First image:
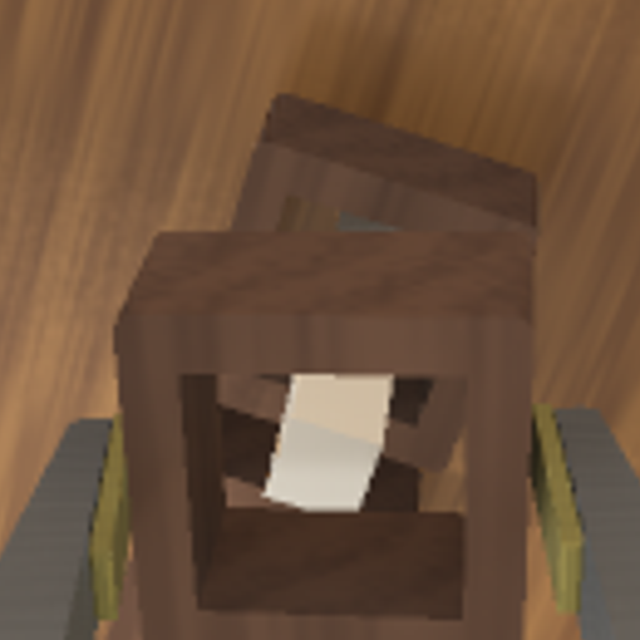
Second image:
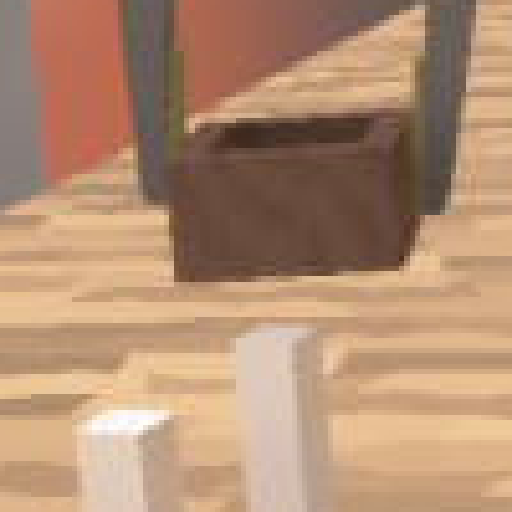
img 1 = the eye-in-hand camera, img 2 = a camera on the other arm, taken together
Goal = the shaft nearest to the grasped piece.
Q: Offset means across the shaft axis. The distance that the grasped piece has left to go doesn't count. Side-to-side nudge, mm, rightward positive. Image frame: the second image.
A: -3.9 mm
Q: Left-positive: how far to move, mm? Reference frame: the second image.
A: 3.9 mm
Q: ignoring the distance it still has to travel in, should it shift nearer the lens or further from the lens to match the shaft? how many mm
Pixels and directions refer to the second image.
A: nearer the lens, 8.8 mm
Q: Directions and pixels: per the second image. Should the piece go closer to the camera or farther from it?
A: Closer
